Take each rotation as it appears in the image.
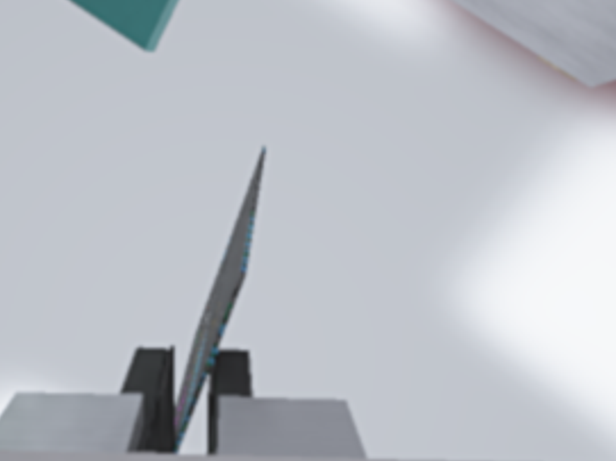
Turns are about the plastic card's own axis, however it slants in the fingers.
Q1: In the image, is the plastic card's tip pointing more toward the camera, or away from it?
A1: Away
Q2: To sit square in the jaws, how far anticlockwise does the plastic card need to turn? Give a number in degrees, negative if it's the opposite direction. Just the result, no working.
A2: 17.7
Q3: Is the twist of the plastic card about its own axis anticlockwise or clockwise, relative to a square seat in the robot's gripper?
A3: Clockwise
